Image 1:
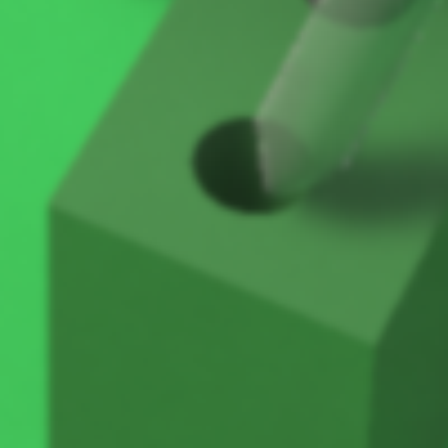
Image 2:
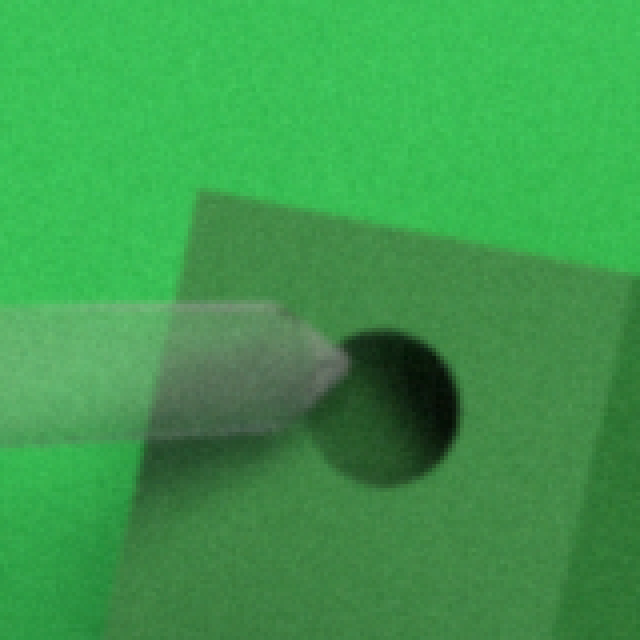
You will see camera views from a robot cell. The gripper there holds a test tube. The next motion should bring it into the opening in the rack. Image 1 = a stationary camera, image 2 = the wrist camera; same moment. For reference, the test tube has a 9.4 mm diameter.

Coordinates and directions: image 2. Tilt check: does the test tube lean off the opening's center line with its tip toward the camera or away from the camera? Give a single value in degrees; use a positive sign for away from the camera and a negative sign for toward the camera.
-16

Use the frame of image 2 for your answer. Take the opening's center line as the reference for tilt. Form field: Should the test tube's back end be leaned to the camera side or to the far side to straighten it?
The back end should be leaned 16° to the camera side.

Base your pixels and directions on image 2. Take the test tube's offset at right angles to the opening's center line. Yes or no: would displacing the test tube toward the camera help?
Yes
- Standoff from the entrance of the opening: 1.8 mm
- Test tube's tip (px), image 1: (276, 186)
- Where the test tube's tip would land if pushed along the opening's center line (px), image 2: (344, 364)
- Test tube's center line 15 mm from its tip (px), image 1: (327, 94)
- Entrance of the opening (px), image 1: (252, 165)
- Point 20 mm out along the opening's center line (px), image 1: (258, 30)
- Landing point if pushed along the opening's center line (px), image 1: (275, 198)

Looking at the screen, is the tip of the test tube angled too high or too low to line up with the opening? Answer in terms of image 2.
Too high

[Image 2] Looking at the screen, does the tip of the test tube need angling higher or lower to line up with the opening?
Lower
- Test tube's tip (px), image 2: (335, 364)
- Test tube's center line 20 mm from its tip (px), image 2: (156, 370)
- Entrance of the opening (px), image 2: (381, 408)

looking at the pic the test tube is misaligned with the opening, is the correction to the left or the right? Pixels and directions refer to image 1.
to the left

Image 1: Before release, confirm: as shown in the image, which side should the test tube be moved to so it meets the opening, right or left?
Left
